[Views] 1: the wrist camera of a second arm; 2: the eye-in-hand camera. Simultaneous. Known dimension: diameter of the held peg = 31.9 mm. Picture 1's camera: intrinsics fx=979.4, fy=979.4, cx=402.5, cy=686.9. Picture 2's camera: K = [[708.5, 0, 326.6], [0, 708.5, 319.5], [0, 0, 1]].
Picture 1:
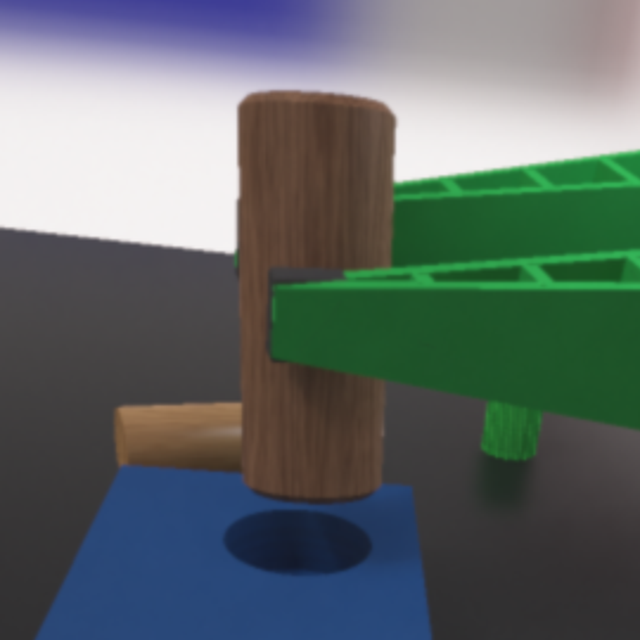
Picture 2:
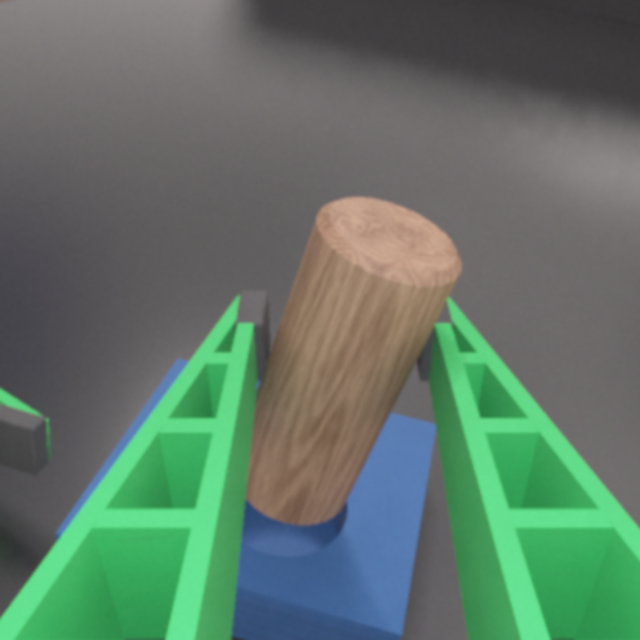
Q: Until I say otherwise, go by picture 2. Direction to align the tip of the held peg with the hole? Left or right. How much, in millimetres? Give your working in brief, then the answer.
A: Leading end at (289, 479), hole at (285, 503)
Gap along the axis ≈ 12.8 mm
Pushed straight in, it lands at (285, 511)
Its miss has a component of 1.1 px right
Scale that way ≈ 3.6 px/mm
Offset = 1.1 / 3.6 = 0.3 mm
Final answer: 0.3 mm left
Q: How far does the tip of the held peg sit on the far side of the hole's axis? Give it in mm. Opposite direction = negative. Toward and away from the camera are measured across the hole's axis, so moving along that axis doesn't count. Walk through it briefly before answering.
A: Picture 2: leading end at (289, 479), hole at (285, 503)
Picture 1: leading end at (312, 489), hole at (298, 540)
Let g be the gap along the axis, d the offset away from picture 2's camera, and s the offset to the right in picture 2
s ≈ 0.3 mm
In picture 2 it looks 6.2 mm out along the axis: 0.65 g + 0.76 d = 6.2
In picture 1 it looks 11.8 mm out along the axis: 0.9 g - 0.07 d + 0.44 s = 11.8
Solving: g = 12.8 mm, d = -2.7 mm
Final answer: -2.7
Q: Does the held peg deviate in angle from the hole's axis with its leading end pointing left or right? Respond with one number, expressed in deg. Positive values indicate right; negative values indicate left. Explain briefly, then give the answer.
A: Leading end at (289, 479)
50 mm back along its center line: (349, 335)
If it were straight, that would be at (309, 327)
The difference has a component of 40.9 px right
At about 4.42 px/mm, that's 40.9 / 4.42 = 9.3 mm
Its rear end leans asin(9.3 / 50) = 11° that way, so its leading end points left
Final answer: -11
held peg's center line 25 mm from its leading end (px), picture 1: (313, 377)
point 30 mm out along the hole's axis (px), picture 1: (303, 417)
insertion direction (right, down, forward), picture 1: [-0.10, 0.82, 0.56]
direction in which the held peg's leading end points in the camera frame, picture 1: [-0.05, 0.91, 0.41]
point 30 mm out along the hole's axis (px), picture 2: (295, 424)
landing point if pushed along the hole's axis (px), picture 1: (309, 539)
